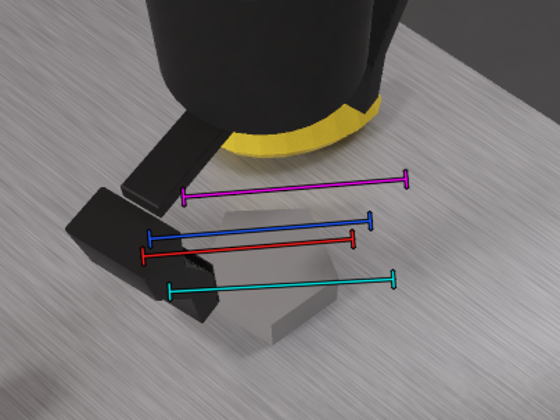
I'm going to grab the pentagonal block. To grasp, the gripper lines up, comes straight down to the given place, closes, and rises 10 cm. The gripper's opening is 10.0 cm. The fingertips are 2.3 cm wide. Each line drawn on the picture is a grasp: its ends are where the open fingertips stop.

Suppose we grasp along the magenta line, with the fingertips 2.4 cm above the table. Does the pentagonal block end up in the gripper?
No
